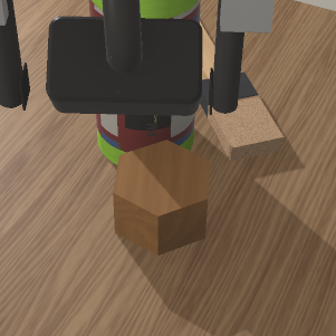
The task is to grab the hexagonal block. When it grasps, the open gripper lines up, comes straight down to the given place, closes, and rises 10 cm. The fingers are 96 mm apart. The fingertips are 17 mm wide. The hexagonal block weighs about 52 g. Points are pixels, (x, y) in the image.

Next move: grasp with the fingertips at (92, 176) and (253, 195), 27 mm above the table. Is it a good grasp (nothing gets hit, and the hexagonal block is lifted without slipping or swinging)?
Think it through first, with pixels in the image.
Way in: clear.
The fingers overlap it by 7 mm from their tips.
Width at the pads: 54 mm
Once gripped, the pads press on it head-on.
Weight: about 52 g
Center of mass: (162, 196), 1 mm horizontally from the middle of where it's gripped
The pads can hold that.
Answer: Yes.
